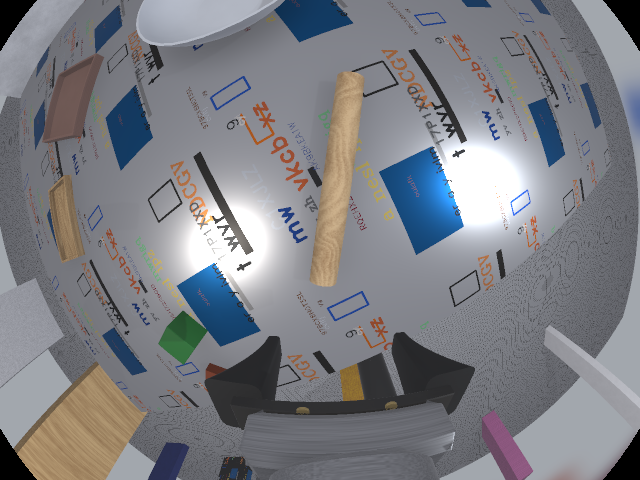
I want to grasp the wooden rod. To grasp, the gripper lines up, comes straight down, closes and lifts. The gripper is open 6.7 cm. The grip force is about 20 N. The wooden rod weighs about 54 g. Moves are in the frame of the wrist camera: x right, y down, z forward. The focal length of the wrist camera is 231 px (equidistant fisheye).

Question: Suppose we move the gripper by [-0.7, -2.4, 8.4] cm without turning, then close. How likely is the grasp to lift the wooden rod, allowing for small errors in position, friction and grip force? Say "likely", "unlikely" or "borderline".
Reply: likely

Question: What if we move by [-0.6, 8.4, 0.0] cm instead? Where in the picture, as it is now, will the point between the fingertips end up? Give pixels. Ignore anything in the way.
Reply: [326, 439]

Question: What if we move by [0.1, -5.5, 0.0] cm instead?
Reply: [340, 253]
